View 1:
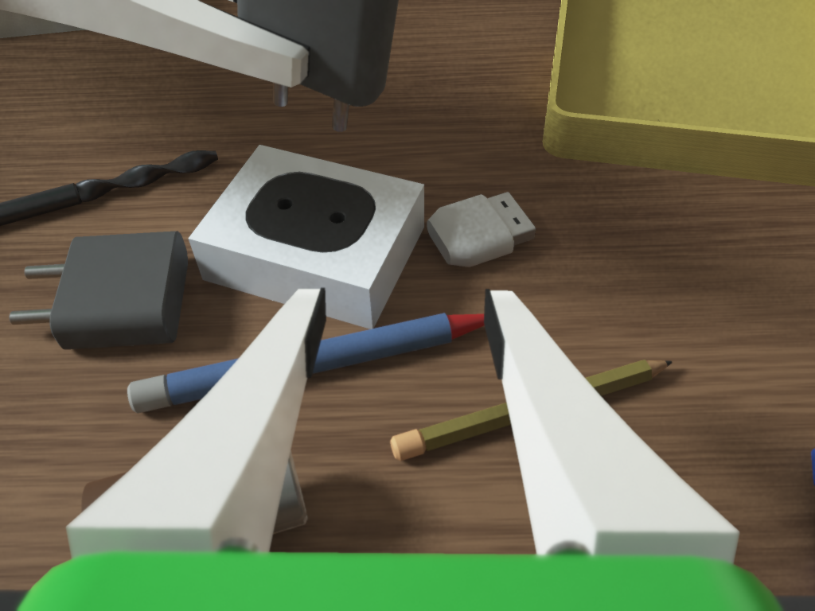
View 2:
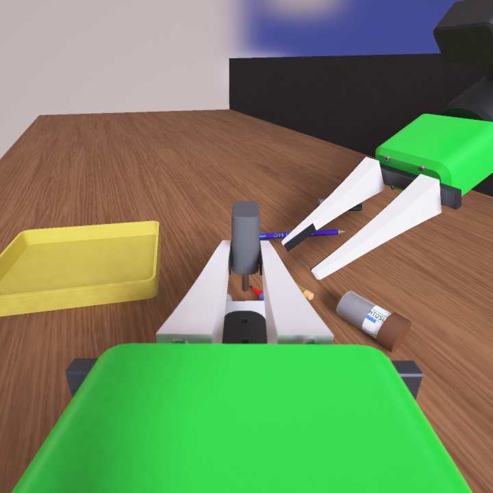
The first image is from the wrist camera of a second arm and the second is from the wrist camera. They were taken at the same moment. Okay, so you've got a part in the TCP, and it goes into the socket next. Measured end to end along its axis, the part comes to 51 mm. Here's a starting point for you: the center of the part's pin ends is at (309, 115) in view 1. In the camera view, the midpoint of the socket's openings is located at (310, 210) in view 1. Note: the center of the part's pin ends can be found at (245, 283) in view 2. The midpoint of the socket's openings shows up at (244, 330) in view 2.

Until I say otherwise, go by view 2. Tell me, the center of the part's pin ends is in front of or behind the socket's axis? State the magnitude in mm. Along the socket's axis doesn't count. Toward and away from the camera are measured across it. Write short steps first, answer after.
View 2: tip at (245, 283), socket at (244, 330)
View 1: tip at (309, 115), socket at (310, 210)
Let g be the gap along the axis, d the offset away from view 2's camera, and s the offset to the right in view 2
s ≈ -0.4 mm
In view 2 it looks 30.1 mm out along the axis: 0.68 g + 0.73 d = 30.1
In view 1 it looks 26.7 mm out along the axis: 0.72 g - 0.4 d - 0.56 s = 26.7
Solving: g = 39.3 mm, d = 4.6 mm
Answer: Behind, 4.6 mm
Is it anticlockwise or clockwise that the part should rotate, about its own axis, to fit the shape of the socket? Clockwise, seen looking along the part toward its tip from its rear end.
Anticlockwise
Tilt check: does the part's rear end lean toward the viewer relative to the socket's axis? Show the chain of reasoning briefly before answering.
Tip at (245, 283)
50 mm back along its center line: (245, 209)
If it were straight, that would be at (247, 214)
The difference has a component of 6.2 px away from the viewer
At about 0.71 px/mm, that's 6.2 / 0.71 = 8.7 mm
Its rear end leans asin(8.7 / 50) = 10° that way, so its tip points toward the viewer
Answer: No
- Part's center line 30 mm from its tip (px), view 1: (314, 24)
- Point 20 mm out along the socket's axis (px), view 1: (303, 163)
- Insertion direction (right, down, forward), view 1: [0.02, 0.62, 0.78]
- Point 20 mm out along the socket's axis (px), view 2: (245, 309)
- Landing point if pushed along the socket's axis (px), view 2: (244, 325)
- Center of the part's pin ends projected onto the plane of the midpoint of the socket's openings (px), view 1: (323, 213)
